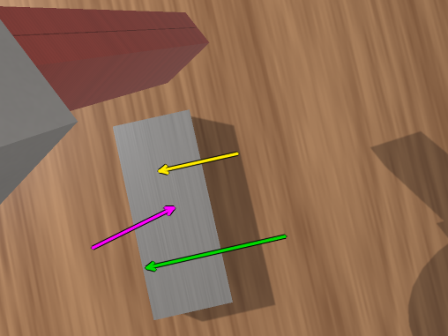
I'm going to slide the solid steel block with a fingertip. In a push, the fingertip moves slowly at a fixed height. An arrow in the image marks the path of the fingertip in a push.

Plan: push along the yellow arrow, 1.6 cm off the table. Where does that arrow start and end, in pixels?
From (237, 153) to (159, 170)

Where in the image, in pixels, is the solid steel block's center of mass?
(173, 210)

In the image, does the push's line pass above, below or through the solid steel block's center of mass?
Above it

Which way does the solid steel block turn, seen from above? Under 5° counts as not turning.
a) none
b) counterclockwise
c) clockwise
b
